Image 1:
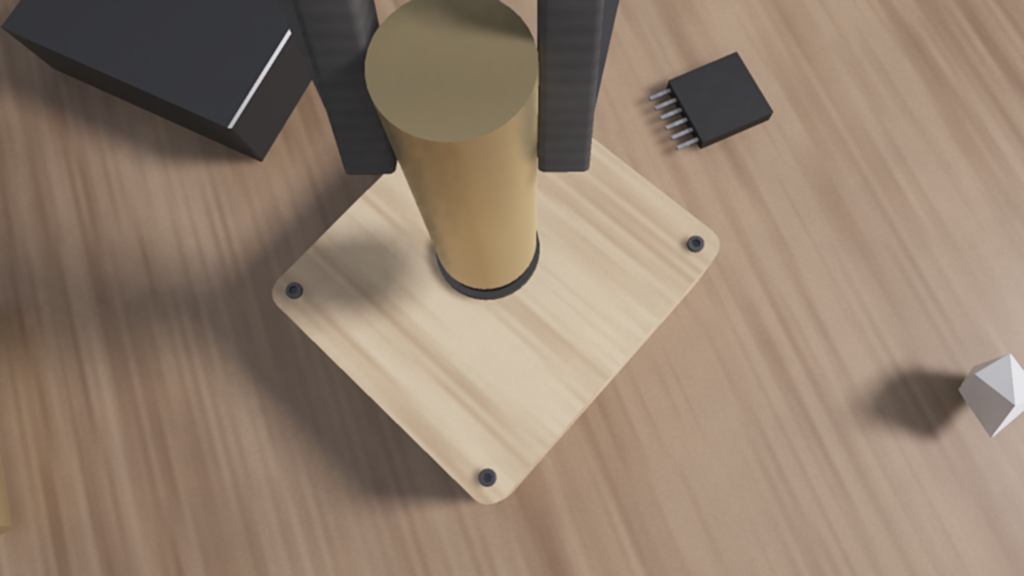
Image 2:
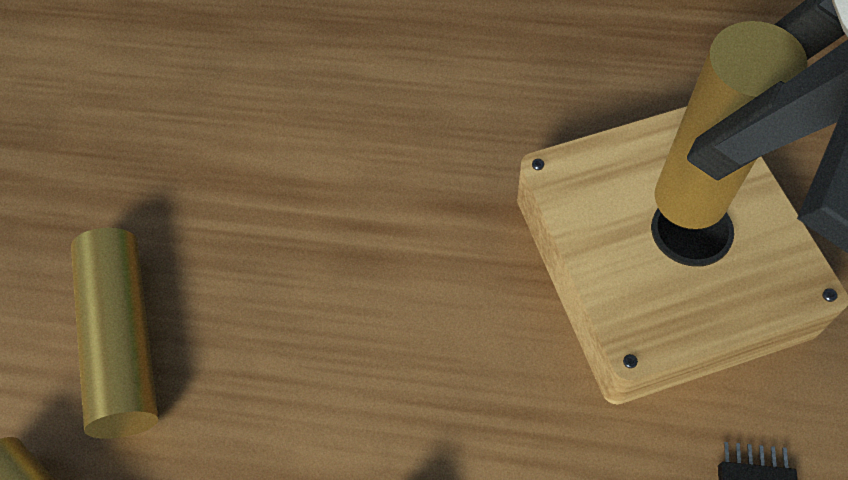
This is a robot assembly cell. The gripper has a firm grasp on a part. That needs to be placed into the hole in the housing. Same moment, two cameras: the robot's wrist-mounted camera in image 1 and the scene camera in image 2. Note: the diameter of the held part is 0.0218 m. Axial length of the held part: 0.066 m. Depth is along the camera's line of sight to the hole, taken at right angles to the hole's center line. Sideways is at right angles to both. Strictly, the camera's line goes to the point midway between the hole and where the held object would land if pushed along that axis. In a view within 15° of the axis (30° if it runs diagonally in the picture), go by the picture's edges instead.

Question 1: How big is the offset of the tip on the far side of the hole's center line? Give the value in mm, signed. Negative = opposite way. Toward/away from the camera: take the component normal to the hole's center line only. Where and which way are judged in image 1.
-4.9
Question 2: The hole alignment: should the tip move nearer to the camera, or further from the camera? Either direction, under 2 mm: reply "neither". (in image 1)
further
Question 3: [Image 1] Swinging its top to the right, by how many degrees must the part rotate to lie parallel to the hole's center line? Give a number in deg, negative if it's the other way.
-3
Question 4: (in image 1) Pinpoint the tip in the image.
[486, 240]
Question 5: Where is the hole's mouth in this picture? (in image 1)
[487, 247]
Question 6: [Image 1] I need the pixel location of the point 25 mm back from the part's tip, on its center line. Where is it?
[477, 194]
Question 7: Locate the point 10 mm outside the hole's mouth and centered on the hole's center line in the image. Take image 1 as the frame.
[482, 234]
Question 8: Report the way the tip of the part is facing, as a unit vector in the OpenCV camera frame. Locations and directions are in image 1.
[0.03, 0.27, 0.96]
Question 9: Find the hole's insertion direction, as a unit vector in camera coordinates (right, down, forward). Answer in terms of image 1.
[0.07, 0.26, 0.96]
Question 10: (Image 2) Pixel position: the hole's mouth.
[693, 228]
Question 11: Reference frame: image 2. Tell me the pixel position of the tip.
[691, 196]
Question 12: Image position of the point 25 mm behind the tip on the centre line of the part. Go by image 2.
[712, 152]
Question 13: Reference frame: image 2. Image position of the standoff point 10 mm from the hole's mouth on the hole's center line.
[700, 212]
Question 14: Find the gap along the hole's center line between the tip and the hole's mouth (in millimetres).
18.6
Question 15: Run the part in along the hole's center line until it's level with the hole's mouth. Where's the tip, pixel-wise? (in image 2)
[677, 226]
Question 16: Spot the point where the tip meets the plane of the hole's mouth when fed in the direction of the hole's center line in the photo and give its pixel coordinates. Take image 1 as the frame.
[494, 265]
